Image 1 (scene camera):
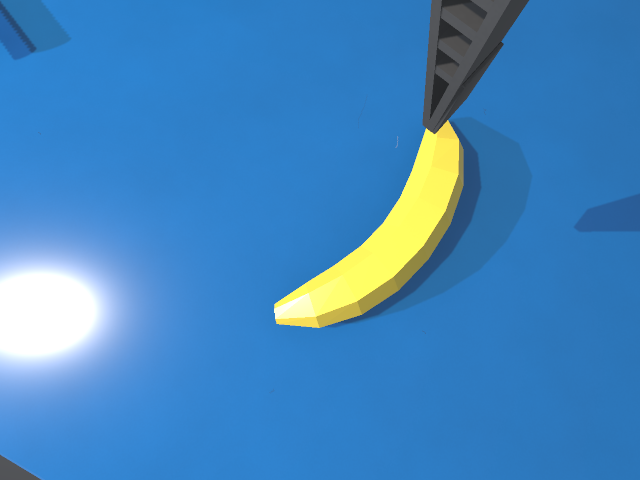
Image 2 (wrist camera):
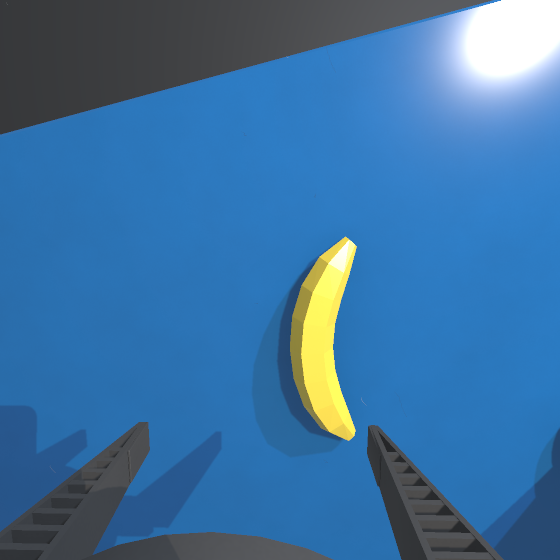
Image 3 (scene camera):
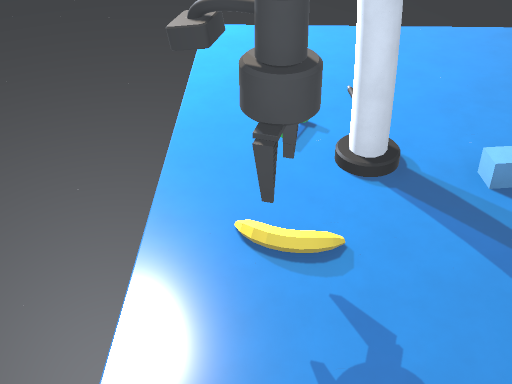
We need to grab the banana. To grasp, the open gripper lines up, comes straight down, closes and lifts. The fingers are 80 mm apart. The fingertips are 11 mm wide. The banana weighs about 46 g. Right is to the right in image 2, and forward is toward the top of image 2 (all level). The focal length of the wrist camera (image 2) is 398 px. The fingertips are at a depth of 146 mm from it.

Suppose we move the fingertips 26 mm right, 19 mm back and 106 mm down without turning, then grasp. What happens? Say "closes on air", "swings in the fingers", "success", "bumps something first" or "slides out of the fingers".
success

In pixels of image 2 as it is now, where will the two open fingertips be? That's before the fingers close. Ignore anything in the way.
(248, 371) and (374, 372)

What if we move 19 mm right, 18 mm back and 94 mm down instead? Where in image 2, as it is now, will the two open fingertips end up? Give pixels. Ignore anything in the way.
(234, 376) and (366, 378)

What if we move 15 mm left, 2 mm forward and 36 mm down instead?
(142, 388) and (317, 391)

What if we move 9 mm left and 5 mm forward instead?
(123, 423) and (342, 426)
